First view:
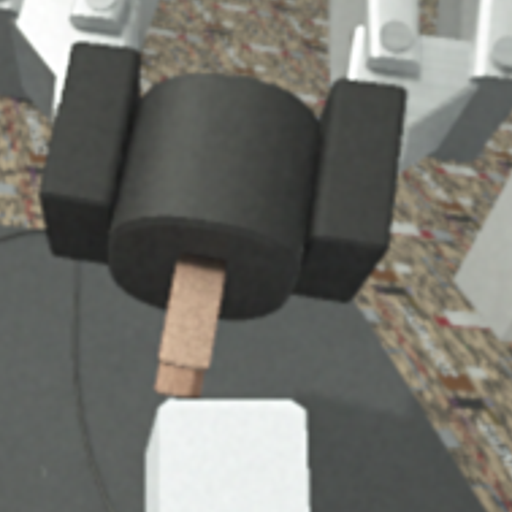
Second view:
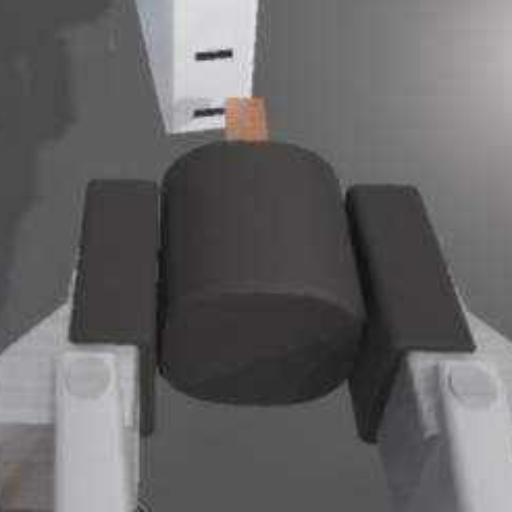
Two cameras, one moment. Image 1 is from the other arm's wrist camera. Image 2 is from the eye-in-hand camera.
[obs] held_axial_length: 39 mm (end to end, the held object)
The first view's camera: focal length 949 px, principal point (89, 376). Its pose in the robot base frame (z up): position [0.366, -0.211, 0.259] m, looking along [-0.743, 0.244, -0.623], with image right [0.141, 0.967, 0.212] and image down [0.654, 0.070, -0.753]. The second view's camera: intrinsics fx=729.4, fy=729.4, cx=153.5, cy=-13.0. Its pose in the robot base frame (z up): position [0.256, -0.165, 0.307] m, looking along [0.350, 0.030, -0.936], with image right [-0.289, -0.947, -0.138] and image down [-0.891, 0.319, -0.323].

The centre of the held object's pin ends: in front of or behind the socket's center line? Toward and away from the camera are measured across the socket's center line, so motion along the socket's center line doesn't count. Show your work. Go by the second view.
The second view: tip at (240, 125), socket at (212, 84)
The first view: tip at (179, 382), socket at (207, 431)
Let g be the gap along the axis, d the offset away from the second view's camera, and s the offset to the right in the second view
s ≈ 2.1 mm
In the second view it looks 8.0 mm out along the axis: 0.66 g + 0.75 d - 0.01 s = 8.0
In the first view it looks 6.6 mm out along the axis: 0.99 g - 0.15 d + 0.06 s = 6.6
Solving: g = 7.2 mm, d = 4.4 mm
Answer: Behind
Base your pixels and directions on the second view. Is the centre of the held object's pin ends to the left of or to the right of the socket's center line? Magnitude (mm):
2.1 mm right
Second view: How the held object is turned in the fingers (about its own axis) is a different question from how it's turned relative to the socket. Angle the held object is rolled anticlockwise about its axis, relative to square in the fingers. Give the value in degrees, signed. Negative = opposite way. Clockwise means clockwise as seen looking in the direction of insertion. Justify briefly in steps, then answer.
Across its tip, its midline runs from (221, 125) to (258, 126)
Square in the fingers, that would run from (221, 125) to (258, 126)
So it's rolled about 0°
Answer: 0
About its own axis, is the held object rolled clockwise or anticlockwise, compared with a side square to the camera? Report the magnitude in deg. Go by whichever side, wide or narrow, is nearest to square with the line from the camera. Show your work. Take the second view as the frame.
Across its tip, its midline runs from (221, 125) to (258, 126)
Square to the camera, that would run from (221, 127) to (259, 124)
So it's rolled about 8° clockwise
Answer: 8 degrees clockwise
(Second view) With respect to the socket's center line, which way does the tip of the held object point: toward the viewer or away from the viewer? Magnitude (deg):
2 degrees toward
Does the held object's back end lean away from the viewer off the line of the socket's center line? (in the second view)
Yes
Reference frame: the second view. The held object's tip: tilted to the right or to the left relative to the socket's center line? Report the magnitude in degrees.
12 degrees right
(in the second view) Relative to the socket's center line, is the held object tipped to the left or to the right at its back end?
Left
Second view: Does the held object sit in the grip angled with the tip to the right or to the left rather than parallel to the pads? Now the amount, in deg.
1 degree right
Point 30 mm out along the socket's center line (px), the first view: (204, 213)
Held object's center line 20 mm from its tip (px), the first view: (204, 249)
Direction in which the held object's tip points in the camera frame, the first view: [-0.20, 0.93, -0.30]
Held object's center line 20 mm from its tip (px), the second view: (248, 228)
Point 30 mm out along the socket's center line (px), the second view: (259, 219)
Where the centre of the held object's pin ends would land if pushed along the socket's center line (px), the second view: (230, 98)
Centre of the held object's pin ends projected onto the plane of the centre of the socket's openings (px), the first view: (180, 435)
